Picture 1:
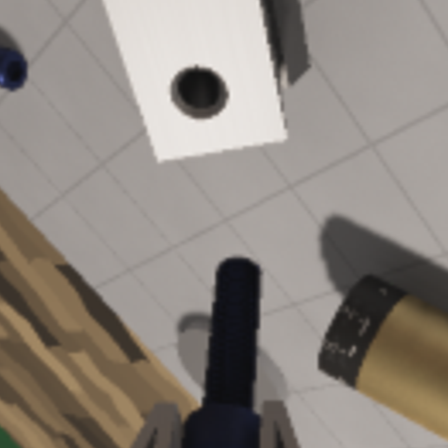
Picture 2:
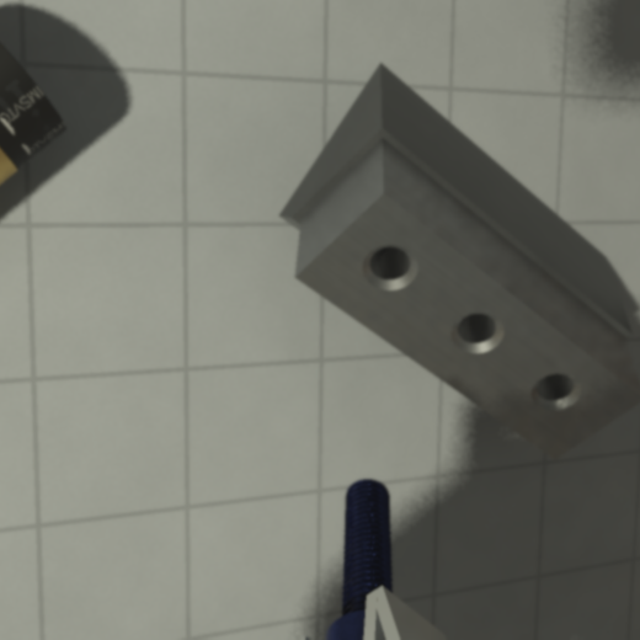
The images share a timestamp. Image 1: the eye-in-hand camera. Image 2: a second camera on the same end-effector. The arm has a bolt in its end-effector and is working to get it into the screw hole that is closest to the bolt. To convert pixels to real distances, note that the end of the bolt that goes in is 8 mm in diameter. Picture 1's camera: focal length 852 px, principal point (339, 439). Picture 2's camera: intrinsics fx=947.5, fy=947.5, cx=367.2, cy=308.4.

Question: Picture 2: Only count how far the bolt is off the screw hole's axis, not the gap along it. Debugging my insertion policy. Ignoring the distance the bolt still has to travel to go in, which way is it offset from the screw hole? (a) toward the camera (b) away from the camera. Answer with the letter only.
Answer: b

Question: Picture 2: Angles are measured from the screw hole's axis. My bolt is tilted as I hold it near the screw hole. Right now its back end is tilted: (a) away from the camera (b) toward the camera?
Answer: b

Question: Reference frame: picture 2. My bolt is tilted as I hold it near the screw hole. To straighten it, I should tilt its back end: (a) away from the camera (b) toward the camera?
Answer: a

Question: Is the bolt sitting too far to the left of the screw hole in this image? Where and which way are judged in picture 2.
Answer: Yes
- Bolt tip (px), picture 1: (239, 271)
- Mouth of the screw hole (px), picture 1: (199, 93)
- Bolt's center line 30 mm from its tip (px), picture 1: (227, 418)
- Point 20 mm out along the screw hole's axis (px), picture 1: (198, 145)
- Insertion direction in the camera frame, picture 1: [-0.09, -0.77, 0.63]
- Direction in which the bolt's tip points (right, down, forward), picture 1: [0.00, -0.84, 0.55]
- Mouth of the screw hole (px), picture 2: (390, 268)
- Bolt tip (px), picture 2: (367, 494)
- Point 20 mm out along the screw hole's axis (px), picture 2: (391, 324)
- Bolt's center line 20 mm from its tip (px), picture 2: (367, 579)
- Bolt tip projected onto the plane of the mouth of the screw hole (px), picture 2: (368, 288)
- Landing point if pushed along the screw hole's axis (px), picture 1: (233, 86)
